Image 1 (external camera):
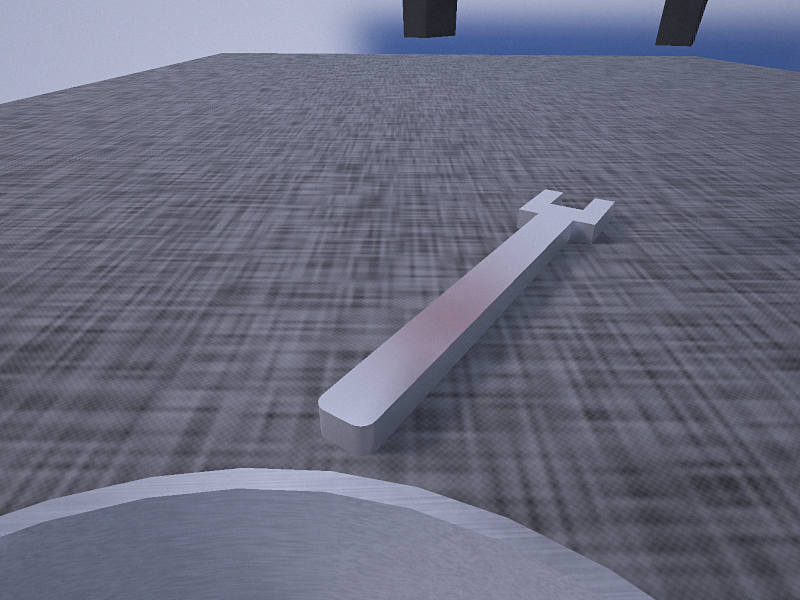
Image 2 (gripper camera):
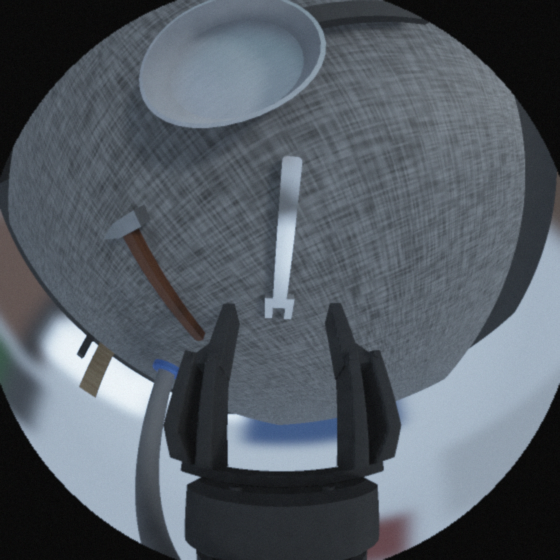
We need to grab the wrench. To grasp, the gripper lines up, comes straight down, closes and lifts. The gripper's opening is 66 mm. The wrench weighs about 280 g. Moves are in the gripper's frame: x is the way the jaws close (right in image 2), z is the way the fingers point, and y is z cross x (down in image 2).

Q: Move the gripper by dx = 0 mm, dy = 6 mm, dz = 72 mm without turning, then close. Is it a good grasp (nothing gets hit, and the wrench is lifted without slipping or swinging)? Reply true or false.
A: false
